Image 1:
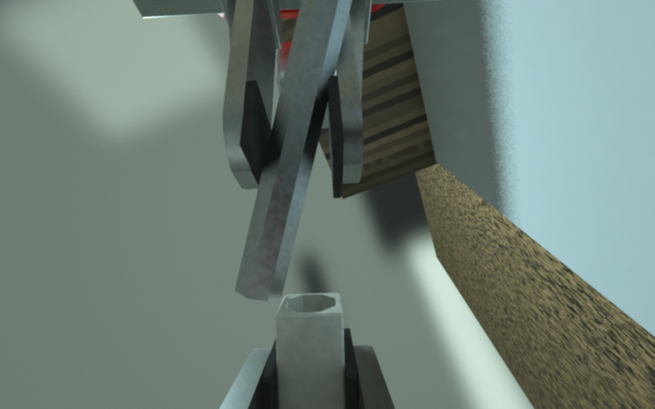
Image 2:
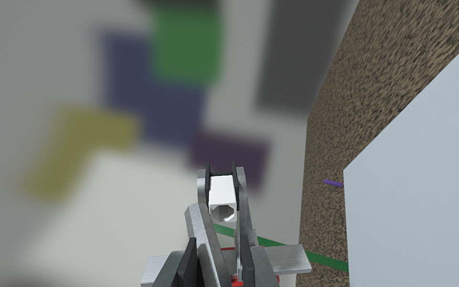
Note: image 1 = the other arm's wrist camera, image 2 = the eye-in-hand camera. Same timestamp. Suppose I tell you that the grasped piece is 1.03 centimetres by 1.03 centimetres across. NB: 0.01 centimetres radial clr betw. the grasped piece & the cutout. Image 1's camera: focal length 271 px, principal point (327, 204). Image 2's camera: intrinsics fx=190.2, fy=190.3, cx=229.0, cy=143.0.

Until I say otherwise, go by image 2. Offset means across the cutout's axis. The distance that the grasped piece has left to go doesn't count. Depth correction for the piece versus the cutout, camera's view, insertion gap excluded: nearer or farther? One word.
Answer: farther

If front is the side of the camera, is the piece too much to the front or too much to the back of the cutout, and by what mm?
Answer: Too much to the front, 3.0 mm.

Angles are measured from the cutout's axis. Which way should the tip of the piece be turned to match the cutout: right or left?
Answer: Right

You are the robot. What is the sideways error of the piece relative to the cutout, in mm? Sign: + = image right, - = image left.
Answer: -12.5 mm

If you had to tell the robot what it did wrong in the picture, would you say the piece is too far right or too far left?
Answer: I'd say it's too far left.

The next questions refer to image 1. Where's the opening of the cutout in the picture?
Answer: (310, 302)

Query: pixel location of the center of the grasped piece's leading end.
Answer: (259, 290)

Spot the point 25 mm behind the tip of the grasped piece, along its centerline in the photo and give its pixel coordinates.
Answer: (283, 184)

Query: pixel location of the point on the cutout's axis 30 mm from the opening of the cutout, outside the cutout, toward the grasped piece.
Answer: (306, 162)

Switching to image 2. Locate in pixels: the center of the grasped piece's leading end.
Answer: (196, 211)

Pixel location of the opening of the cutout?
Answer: (223, 213)

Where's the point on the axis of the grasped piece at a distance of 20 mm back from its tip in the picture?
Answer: (206, 251)

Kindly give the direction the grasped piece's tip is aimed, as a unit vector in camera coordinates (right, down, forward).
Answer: [-0.33, -0.45, 0.83]

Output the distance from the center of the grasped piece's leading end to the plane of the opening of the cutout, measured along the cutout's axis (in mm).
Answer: 1.7

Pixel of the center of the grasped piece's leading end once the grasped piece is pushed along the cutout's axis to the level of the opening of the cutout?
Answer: (196, 208)

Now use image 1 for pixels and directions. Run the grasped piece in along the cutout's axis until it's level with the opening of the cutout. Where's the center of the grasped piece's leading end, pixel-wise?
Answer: (259, 297)
